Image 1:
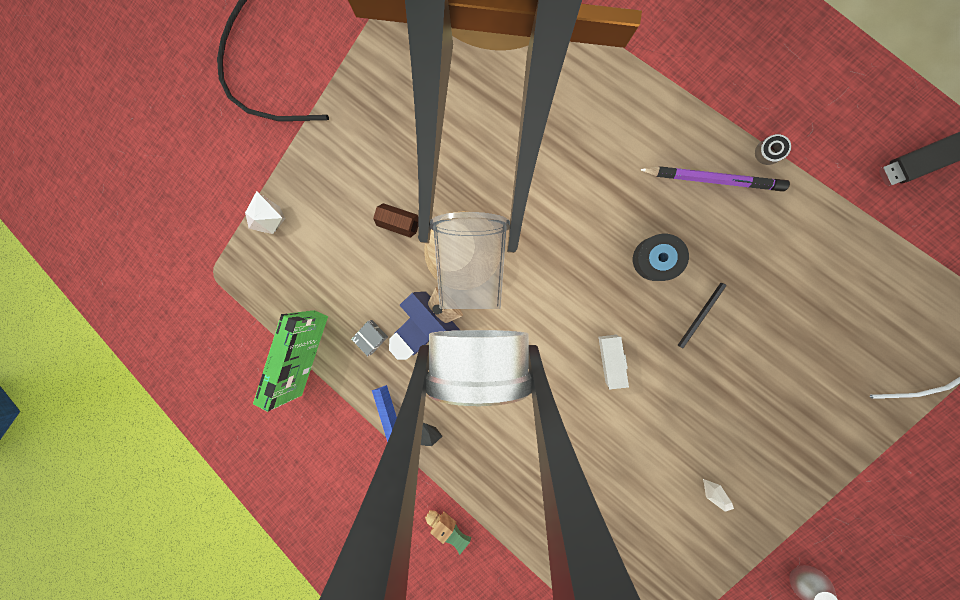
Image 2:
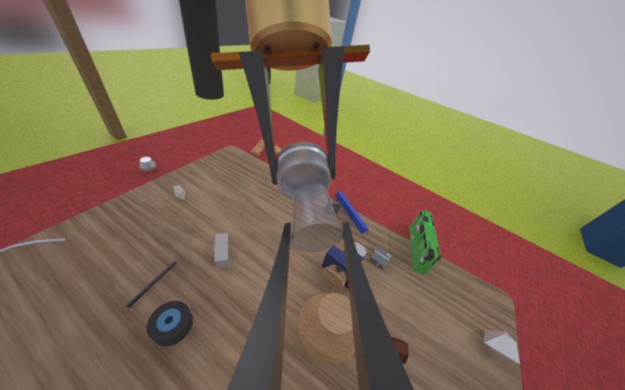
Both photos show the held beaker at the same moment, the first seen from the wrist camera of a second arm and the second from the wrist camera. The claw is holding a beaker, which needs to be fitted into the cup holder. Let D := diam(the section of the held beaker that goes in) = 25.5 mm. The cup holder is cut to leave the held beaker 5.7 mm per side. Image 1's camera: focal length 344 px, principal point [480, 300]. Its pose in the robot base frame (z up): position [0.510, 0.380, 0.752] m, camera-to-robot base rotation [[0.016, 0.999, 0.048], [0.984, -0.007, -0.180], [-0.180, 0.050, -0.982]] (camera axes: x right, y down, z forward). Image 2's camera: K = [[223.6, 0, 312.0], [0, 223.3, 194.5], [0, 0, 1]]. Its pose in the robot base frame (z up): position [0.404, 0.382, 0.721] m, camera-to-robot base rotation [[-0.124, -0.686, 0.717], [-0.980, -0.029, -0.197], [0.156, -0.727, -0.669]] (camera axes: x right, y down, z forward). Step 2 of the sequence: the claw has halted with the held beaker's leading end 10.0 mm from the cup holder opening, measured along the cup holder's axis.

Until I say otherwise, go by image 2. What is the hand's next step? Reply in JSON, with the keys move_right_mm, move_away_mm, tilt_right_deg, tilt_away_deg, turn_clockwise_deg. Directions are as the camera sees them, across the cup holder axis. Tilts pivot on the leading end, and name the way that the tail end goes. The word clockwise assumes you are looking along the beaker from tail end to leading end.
{"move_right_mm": -3.3, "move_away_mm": -3.5, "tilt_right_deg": 0, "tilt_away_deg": 0, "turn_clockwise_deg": 0}
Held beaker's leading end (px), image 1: [470, 308]
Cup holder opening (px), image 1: [478, 333]
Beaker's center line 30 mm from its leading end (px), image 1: [470, 237]
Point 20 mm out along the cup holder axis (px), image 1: [478, 284]
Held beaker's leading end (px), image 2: [310, 196]
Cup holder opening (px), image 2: [304, 183]
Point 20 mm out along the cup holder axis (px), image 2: [307, 204]
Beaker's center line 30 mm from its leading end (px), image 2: [316, 230]
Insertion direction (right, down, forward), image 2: [-0.11, -0.74, 0.67]
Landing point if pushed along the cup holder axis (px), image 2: [309, 186]
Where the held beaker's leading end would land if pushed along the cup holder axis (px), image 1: [470, 332]
